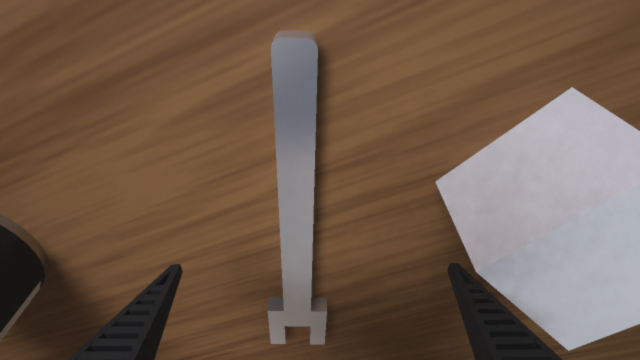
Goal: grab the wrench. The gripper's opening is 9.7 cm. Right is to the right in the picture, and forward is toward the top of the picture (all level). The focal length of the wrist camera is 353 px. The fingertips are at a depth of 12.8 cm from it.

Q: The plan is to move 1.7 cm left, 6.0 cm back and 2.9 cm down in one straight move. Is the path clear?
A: Yes
